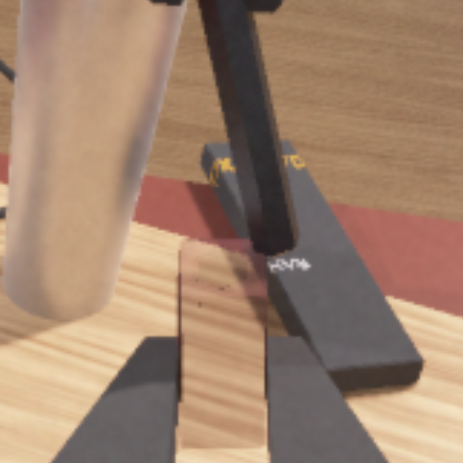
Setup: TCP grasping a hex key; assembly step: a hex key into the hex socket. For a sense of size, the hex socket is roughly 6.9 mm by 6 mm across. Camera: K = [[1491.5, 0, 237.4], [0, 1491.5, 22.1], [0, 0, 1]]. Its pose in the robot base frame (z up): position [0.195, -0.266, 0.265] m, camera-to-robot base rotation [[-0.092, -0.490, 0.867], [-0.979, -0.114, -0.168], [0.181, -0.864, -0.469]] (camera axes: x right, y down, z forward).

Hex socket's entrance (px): [222, 267]
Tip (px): [277, 245]
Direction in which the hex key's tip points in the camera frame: [0.19, 0.91, 0.36]
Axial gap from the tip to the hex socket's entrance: 0.001 m
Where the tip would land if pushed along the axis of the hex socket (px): [277, 253]
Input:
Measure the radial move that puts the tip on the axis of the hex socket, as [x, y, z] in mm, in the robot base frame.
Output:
[-2.0, 6.8, -1.2]
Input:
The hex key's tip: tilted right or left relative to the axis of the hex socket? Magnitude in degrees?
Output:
Right, 11 deg
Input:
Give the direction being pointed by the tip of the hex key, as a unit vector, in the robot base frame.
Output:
[-0.15, -0.35, -0.92]
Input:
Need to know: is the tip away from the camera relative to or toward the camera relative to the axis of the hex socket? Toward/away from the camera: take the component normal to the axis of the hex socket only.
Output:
Away
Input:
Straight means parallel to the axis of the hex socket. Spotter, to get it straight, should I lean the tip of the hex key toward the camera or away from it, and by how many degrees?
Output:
Away from the camera, 7°
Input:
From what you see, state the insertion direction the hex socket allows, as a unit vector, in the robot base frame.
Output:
[-0.02, -0.18, -0.98]
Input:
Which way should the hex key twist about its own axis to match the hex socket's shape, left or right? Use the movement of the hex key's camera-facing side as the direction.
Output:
Right
